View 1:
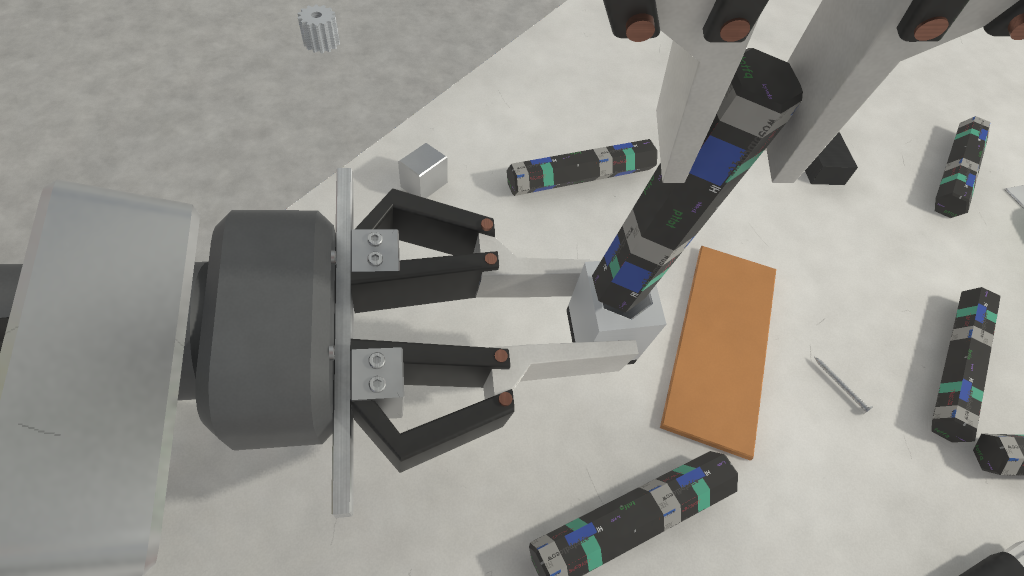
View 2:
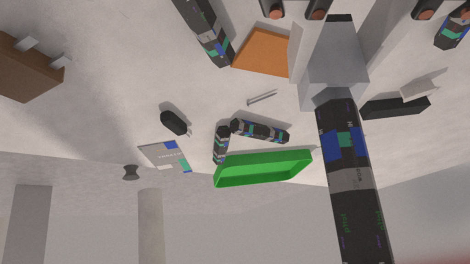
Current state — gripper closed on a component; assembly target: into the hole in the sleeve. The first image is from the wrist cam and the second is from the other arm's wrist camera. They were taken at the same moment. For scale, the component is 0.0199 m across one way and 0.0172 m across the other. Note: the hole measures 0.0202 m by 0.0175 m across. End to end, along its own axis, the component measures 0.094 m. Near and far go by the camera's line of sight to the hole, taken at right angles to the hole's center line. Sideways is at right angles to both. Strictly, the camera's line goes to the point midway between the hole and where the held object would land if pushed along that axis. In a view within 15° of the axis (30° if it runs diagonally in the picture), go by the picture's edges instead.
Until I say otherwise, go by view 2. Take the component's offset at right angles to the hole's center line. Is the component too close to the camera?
Yes.
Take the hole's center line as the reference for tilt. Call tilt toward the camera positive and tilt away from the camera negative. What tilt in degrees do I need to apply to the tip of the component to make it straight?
-9°
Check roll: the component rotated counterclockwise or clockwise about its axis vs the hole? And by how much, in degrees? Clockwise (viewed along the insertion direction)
Counterclockwise, 1°
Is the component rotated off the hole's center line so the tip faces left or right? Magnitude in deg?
Left, 1°
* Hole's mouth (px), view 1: (624, 292)
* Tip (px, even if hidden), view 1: (617, 288)
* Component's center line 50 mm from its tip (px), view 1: (679, 200)
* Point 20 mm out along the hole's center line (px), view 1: (639, 267)
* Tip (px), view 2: (335, 105)
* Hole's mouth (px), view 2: (332, 98)
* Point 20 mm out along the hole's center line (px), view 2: (339, 134)
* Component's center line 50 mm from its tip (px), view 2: (358, 217)
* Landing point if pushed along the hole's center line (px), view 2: (332, 92)
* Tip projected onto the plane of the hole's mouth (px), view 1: (612, 297)
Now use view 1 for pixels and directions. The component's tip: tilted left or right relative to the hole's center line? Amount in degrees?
Left, 4°
